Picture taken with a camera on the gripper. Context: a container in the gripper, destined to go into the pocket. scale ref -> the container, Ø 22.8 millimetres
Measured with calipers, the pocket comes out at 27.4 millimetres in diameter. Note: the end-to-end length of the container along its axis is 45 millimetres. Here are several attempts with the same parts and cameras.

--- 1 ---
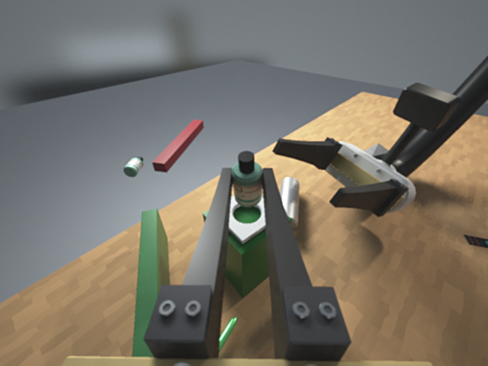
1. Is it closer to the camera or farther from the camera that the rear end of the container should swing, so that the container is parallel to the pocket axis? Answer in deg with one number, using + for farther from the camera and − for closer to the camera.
9

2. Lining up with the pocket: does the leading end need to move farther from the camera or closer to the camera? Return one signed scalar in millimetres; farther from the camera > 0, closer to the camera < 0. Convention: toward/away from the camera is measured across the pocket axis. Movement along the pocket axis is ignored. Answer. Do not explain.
11

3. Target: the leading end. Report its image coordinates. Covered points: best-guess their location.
[248, 197]

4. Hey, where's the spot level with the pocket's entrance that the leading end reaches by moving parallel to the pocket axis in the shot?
[248, 220]

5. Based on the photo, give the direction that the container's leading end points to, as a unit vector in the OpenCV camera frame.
[0.05, 0.67, 0.74]

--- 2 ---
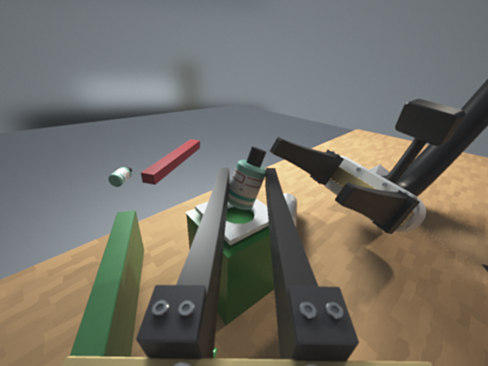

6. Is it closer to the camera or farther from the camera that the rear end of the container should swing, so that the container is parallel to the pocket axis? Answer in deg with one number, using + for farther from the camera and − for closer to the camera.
-12

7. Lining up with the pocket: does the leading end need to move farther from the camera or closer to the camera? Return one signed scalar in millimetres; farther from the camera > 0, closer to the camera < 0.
3

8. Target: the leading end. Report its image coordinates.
[238, 203]

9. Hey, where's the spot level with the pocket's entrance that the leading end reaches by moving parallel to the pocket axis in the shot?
[237, 214]

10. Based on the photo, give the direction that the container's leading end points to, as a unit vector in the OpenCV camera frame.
[-0.34, 0.90, 0.26]

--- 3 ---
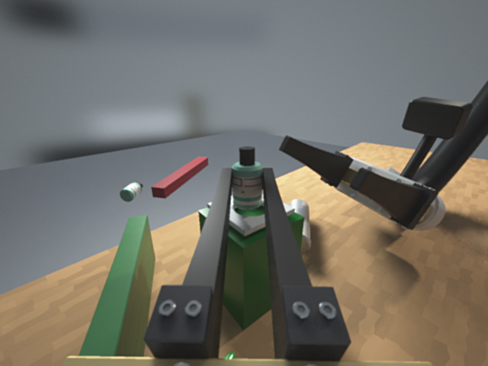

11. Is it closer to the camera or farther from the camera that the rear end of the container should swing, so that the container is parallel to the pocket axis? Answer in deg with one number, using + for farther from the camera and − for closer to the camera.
-3

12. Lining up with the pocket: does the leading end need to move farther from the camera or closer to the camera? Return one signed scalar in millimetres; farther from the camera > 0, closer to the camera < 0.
2

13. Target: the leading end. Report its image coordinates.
[247, 204]

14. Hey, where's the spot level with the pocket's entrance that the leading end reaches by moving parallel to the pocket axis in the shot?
[247, 207]

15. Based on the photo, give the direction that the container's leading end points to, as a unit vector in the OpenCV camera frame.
[0.01, 0.94, 0.34]

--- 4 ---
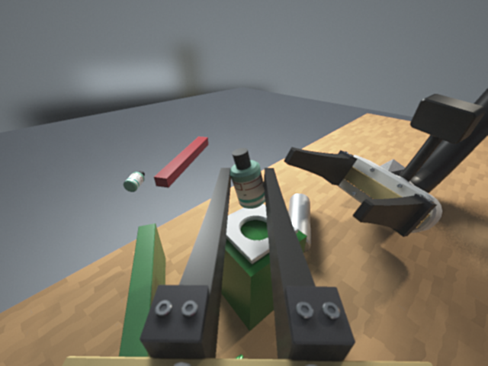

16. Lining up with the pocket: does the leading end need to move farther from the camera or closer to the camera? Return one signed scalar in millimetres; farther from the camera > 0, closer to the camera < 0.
-6

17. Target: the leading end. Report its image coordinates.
[253, 201]

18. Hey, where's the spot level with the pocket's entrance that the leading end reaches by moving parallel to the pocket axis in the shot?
[252, 221]

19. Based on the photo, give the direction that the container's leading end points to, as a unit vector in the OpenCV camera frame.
[0.24, 0.82, 0.52]
